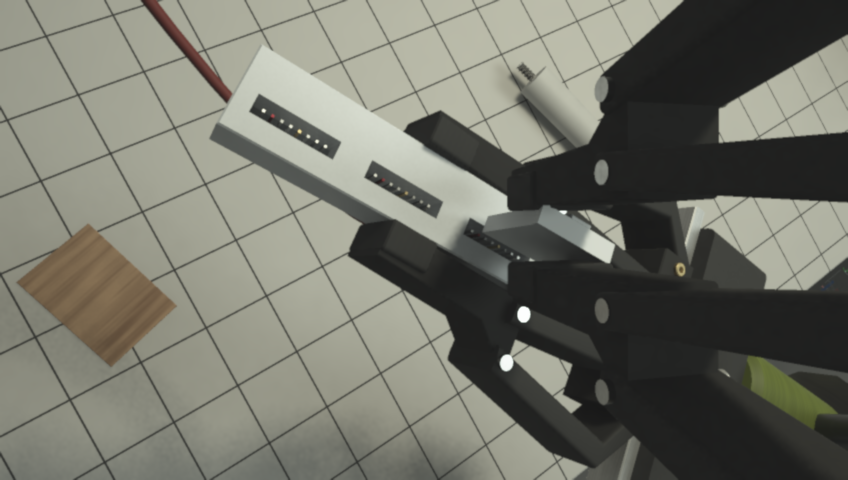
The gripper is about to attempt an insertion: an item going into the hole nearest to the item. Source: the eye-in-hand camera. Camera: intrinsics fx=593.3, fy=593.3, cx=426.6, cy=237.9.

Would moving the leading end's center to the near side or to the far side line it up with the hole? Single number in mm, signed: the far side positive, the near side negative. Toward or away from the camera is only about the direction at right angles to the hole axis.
-2.0
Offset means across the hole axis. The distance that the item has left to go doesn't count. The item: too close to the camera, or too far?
Too far
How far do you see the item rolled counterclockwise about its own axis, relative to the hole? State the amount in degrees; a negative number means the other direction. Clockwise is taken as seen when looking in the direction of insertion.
2
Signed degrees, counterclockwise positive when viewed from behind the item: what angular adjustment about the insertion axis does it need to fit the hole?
-2
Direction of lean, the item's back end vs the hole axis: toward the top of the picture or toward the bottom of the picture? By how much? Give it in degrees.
1° down
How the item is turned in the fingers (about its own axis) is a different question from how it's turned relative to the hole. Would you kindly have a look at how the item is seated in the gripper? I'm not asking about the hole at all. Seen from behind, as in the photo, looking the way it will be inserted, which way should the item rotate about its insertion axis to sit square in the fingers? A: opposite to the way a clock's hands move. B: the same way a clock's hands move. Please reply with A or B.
A
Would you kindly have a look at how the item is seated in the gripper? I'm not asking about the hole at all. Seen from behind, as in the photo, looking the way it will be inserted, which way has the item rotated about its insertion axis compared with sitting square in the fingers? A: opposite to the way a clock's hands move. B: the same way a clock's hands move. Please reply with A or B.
B
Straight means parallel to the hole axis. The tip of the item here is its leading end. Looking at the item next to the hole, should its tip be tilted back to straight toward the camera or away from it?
Its tip should be tilted back away from the camera.
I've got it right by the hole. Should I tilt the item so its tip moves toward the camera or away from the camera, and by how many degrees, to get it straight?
Tip away from the camera, 2°
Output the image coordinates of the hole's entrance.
(498, 244)
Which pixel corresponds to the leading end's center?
(515, 241)
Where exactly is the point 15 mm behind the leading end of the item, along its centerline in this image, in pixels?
(550, 237)
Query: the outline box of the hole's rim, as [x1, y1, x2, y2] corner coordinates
[463, 217, 531, 270]
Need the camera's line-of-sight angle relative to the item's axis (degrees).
37
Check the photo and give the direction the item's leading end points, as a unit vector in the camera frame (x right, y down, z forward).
[-0.47, 0.08, 0.88]
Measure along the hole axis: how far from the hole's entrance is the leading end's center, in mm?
6.0 mm
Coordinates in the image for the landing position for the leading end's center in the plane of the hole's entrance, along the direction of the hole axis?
(504, 243)
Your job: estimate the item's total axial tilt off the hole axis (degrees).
2
